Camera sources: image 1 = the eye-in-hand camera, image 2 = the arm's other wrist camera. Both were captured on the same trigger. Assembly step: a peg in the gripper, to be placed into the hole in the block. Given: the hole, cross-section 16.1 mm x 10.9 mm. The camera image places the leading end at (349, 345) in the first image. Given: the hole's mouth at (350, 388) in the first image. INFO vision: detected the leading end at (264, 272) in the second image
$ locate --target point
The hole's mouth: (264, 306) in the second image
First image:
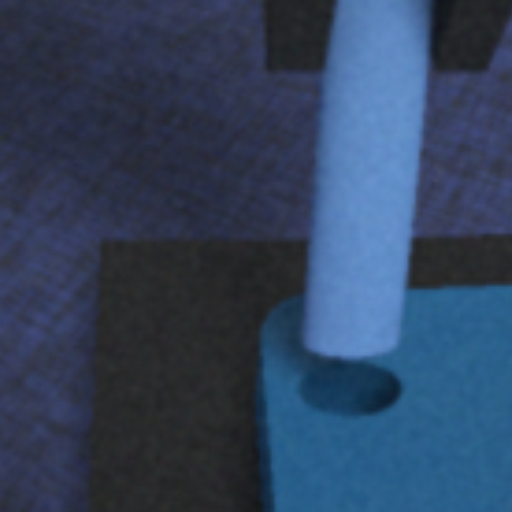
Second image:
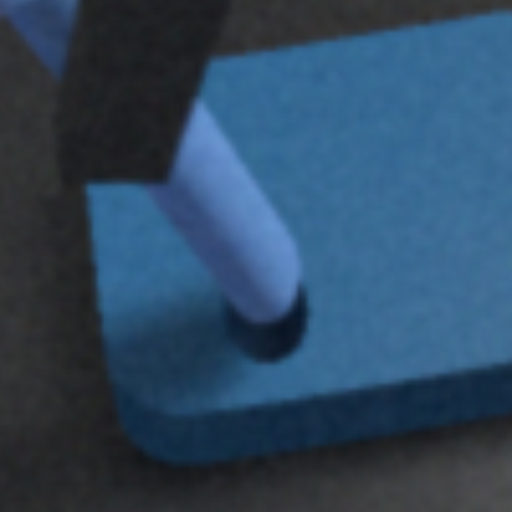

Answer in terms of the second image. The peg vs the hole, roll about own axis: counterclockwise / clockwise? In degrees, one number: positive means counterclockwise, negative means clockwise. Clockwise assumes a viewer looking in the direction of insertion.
0
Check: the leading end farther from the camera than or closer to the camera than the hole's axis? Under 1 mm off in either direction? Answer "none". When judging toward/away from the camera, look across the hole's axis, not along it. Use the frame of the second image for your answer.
closer
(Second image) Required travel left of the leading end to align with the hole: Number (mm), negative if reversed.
0.1
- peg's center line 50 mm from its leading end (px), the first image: (377, 19)
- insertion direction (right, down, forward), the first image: [0.00, 0.83, 0.56]
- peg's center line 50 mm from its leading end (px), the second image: (91, 35)
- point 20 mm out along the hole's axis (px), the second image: (261, 219)
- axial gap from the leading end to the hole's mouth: 10.6 mm
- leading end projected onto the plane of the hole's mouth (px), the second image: (265, 316)
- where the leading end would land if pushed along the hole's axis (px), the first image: (341, 388)
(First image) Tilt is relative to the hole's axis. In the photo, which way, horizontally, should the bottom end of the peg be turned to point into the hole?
Left
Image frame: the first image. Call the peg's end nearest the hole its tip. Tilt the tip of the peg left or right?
Left
